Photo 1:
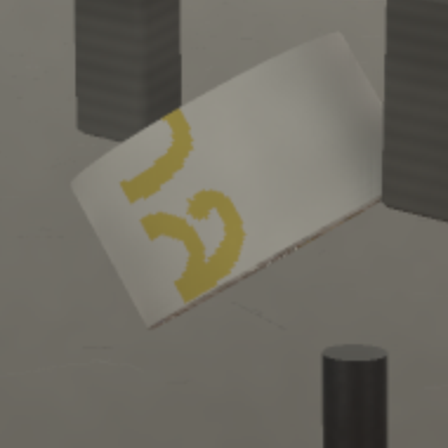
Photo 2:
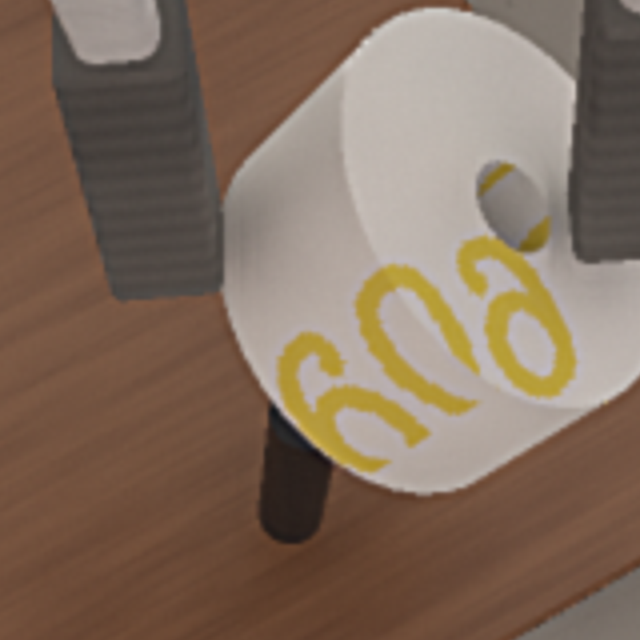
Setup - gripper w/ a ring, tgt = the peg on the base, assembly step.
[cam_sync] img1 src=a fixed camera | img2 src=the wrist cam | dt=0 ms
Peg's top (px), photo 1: x=354, y=352
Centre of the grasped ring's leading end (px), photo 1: x=286, y=253
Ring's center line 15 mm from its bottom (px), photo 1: x=213, y=122
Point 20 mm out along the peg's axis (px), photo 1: x=353, y=154
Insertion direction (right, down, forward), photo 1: [0.01, 1.00, 0.04]
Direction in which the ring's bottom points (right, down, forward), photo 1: [0.49, 0.86, -0.18]
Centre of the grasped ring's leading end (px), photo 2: x=379, y=312
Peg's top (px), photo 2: x=306, y=413
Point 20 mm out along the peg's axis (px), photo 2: x=324, y=304
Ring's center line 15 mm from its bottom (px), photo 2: x=500, y=217
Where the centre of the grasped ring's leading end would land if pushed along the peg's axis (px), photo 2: x=366, y=367
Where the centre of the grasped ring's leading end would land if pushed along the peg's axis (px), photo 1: x=287, y=354

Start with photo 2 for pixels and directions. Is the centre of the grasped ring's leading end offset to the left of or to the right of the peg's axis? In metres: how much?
Right, 0.0043 m

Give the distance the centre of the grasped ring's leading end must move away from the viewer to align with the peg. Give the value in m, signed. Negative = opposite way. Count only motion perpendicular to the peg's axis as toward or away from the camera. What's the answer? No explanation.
-0.0053

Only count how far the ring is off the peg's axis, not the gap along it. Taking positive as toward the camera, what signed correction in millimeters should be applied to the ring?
+5.3 mm

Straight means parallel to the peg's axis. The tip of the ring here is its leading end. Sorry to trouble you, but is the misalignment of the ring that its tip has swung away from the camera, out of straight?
No

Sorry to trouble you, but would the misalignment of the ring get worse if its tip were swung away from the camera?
No

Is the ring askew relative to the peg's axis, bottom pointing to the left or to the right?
Left

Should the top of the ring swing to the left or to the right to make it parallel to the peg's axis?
Left
